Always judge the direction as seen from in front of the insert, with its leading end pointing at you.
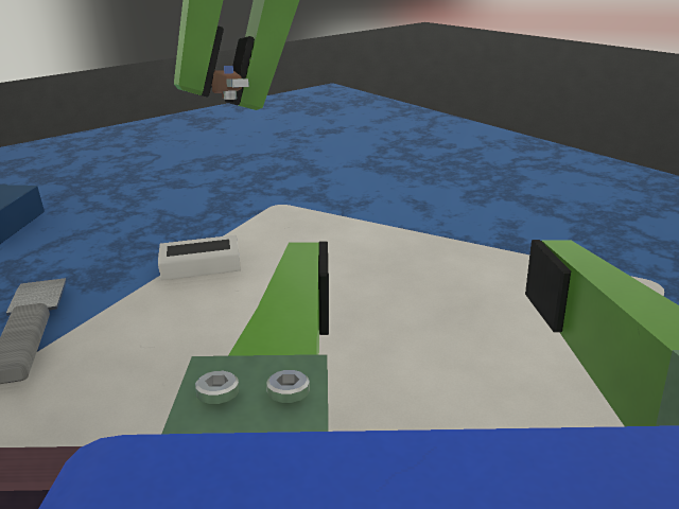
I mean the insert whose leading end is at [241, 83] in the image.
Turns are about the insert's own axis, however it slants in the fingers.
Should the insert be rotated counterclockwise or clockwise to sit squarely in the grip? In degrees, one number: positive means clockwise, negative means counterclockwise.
+17
